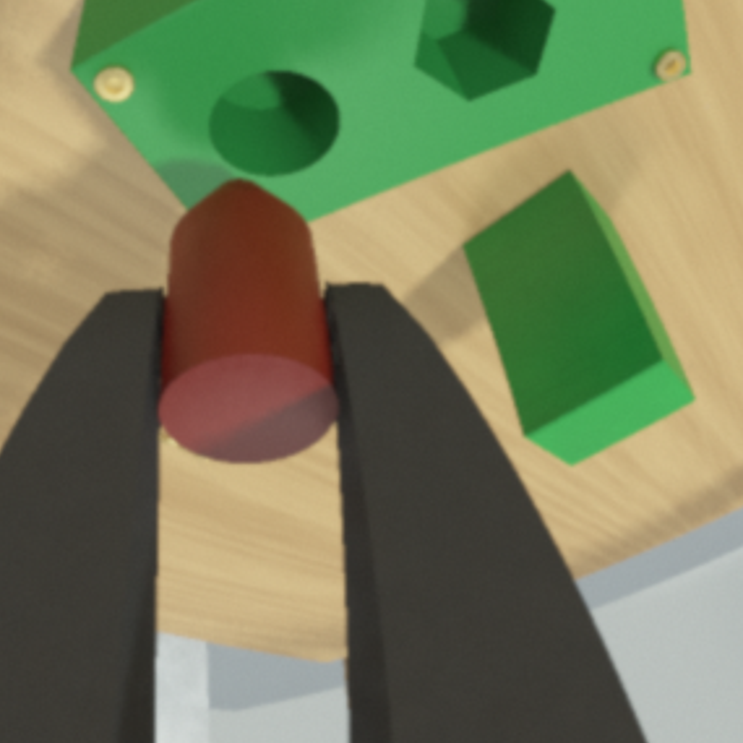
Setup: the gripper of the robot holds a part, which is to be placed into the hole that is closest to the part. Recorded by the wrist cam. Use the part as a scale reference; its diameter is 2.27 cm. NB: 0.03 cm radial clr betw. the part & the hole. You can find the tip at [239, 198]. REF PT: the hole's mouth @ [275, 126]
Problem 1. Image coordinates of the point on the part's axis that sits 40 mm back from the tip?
[247, 379]

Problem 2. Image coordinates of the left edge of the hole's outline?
[209, 135]

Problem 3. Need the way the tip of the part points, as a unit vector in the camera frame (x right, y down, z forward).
[0.03, -0.73, 0.68]

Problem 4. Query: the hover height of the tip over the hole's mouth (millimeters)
11.2 mm

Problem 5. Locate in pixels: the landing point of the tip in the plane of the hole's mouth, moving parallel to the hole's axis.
[234, 158]

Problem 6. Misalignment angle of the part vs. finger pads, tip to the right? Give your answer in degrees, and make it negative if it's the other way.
0

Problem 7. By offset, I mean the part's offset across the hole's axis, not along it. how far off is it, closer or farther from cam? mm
farther, 6.0 mm

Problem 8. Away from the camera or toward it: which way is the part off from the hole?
away

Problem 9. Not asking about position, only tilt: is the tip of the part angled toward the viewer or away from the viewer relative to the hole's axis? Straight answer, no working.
Away

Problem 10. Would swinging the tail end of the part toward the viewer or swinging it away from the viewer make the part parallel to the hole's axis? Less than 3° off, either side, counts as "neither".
Away

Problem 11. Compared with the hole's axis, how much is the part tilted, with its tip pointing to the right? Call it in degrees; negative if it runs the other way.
1

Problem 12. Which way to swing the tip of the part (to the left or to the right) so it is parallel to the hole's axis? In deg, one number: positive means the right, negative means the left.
-1

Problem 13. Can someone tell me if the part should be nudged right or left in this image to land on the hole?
It should be nudged right.

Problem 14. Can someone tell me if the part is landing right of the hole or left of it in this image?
It's landing left of it.
